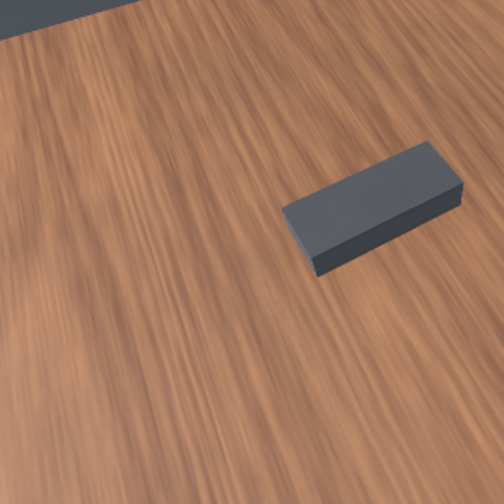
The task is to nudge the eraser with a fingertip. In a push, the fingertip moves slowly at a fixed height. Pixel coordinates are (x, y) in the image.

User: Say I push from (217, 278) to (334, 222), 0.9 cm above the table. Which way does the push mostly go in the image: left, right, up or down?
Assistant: right

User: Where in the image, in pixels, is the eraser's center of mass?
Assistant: (374, 206)

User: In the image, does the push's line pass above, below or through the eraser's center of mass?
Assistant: Through it

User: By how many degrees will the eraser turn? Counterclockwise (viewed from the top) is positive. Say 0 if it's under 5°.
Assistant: 0
